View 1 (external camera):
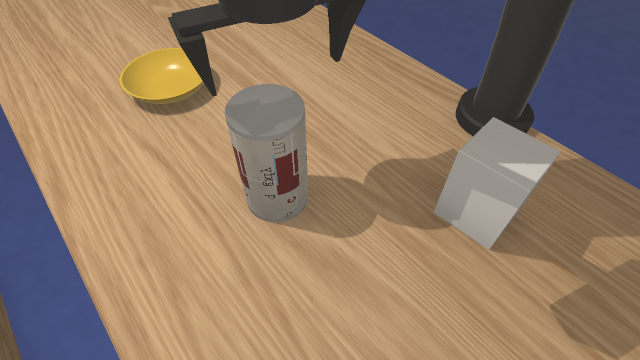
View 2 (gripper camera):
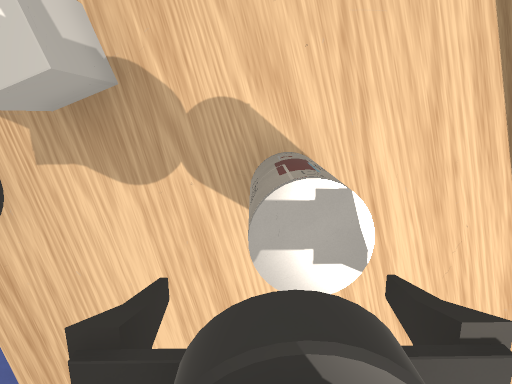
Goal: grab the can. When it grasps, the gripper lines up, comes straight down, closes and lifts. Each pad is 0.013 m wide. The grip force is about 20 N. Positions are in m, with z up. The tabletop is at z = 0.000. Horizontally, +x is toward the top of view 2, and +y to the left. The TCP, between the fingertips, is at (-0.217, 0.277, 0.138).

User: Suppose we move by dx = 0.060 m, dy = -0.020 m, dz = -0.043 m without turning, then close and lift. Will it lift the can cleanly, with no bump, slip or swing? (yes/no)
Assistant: no
